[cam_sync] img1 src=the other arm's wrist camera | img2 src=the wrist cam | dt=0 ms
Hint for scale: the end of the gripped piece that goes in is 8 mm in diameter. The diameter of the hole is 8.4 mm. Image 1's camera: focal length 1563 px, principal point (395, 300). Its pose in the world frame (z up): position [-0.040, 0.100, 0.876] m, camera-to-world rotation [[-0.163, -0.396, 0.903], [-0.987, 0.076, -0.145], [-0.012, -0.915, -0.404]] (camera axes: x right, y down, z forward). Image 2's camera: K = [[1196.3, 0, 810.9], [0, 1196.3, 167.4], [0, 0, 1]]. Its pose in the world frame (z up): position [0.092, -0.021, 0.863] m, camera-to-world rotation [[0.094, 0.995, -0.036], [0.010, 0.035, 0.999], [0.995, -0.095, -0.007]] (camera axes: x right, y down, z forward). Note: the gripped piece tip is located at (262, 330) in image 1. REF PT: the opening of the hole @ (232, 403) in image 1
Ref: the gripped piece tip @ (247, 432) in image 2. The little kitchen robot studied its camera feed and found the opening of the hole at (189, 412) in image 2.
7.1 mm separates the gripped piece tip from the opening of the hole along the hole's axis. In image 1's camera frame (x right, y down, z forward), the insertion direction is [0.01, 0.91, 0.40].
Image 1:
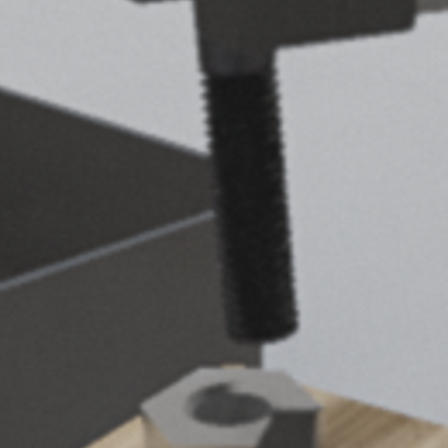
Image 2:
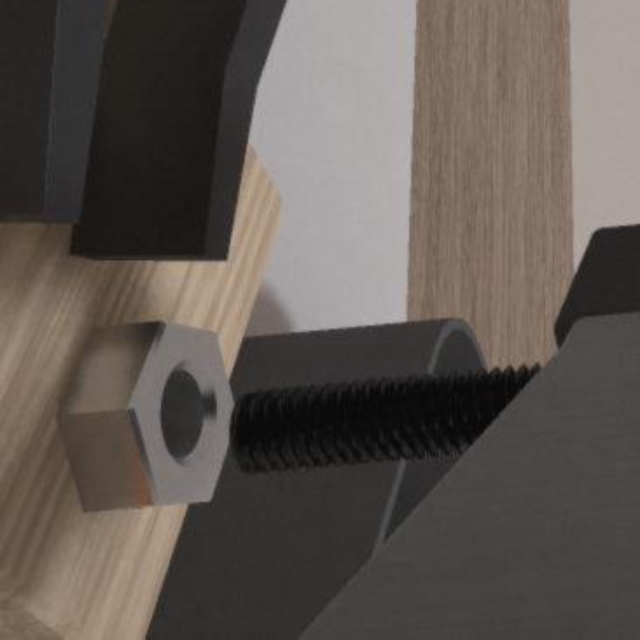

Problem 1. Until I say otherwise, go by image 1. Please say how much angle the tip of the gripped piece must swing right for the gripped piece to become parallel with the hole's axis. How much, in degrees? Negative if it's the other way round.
-2
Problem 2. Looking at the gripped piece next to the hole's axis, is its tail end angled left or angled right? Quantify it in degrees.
2° left
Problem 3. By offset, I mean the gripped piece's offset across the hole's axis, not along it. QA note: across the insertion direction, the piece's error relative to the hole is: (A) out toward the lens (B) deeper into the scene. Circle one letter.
B
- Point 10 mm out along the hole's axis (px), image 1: (227, 315)
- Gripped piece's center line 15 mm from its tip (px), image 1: (250, 194)
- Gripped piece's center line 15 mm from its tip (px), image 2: (409, 416)
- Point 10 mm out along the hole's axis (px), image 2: (293, 403)
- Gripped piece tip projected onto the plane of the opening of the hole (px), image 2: (170, 439)
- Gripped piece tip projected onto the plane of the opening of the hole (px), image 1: (265, 392)
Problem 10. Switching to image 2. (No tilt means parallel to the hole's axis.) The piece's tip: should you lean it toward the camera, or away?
away
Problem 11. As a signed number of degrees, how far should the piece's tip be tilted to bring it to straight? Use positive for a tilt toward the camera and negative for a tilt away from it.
-2°
